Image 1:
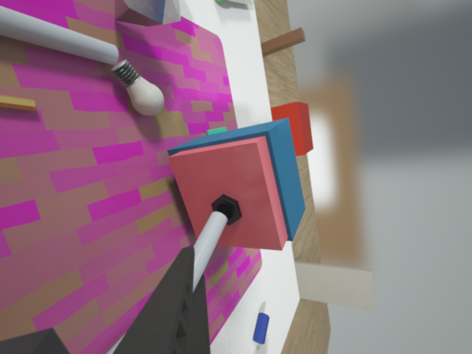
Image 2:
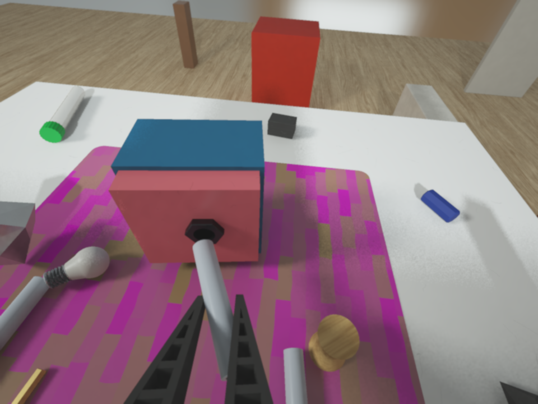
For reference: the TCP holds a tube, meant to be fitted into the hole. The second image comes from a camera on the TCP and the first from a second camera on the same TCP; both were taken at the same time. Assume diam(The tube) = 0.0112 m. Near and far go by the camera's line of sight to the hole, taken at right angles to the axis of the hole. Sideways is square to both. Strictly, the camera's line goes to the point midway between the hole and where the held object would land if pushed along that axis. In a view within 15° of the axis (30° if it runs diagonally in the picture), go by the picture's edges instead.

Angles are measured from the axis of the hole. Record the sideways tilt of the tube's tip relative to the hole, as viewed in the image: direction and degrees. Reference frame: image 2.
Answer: Left, 17.7°
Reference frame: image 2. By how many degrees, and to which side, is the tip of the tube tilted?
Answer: 17.7° to the left
